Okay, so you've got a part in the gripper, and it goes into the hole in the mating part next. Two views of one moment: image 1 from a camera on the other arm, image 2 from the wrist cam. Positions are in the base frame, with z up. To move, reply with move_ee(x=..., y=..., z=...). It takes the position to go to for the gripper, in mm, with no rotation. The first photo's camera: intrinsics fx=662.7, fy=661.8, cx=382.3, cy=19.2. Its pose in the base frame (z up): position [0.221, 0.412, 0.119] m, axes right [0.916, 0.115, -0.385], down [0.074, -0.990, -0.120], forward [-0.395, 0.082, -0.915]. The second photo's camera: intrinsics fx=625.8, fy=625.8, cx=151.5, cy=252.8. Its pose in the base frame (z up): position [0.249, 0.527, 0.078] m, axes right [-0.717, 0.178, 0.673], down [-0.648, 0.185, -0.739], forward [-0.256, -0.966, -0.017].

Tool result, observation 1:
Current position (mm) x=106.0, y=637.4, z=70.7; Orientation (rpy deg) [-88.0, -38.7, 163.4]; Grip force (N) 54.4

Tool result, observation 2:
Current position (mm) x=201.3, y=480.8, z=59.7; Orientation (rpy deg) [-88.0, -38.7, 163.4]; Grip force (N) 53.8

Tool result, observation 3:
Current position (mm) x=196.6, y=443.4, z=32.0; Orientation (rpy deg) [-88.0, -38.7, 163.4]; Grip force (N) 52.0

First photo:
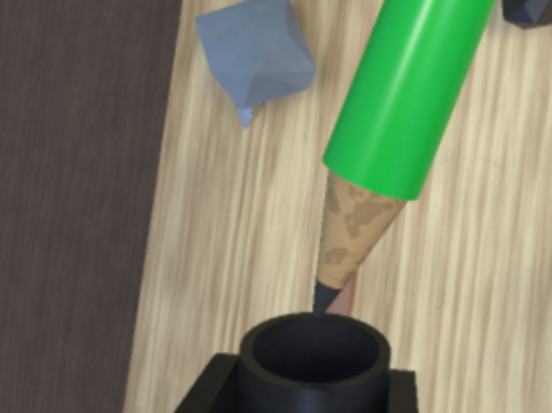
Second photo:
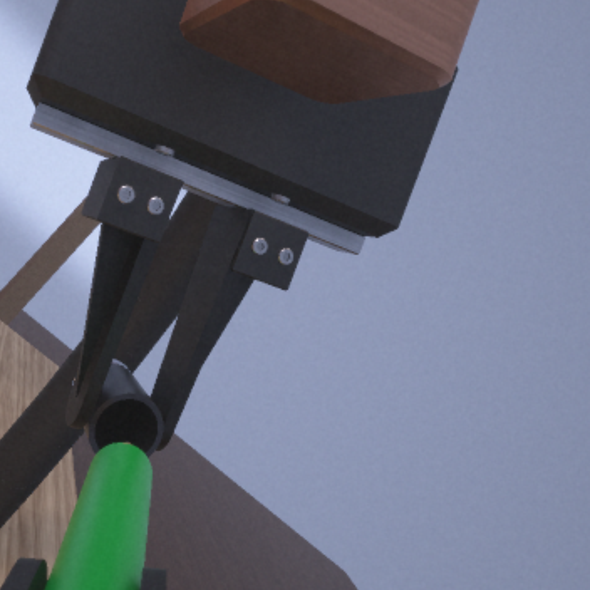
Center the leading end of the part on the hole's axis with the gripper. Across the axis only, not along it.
move_ee(x=197.9, y=443.2, z=34.1)
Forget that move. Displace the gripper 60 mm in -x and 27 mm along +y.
move_ee(x=136.6, y=470.4, z=32.0)
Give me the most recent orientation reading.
[-88.0, -38.7, 163.4]
